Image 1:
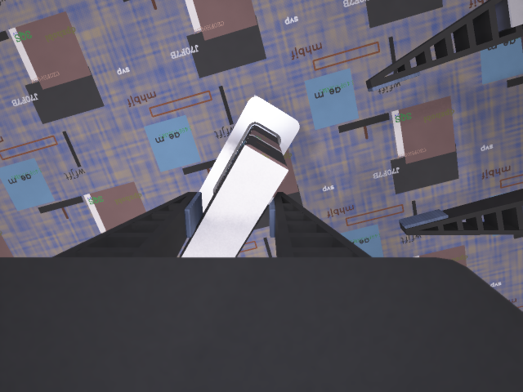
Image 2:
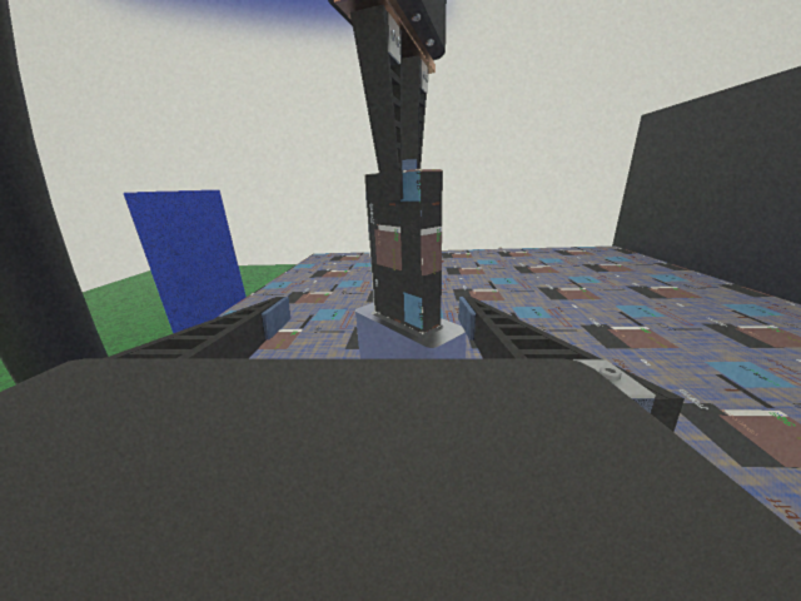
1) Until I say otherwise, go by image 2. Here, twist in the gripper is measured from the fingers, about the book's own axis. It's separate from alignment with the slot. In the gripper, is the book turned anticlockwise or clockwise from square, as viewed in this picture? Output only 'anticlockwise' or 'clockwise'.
clockwise
